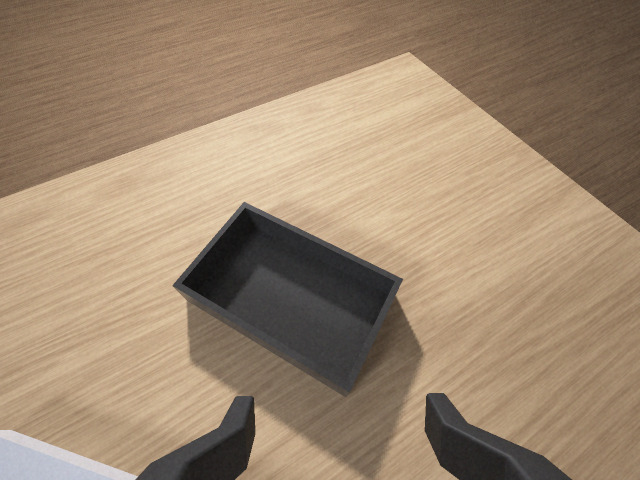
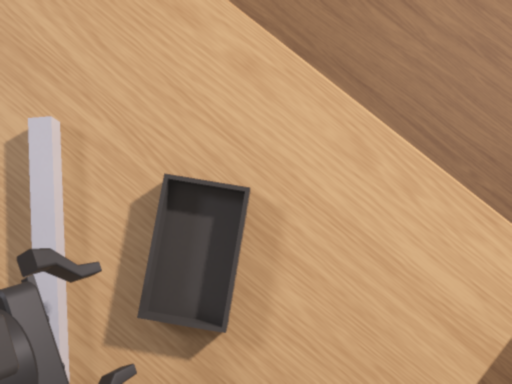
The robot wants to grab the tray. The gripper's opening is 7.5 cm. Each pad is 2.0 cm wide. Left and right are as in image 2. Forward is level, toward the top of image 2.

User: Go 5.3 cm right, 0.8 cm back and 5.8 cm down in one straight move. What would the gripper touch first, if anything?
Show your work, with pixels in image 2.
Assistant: Path of the gripper's tip: [111, 319] to [187, 320]
Height above the table: 5.6 cm to -0.2 cm
After 4.5 cm, a finger hits the tray at [144, 277].
Answer: The tray
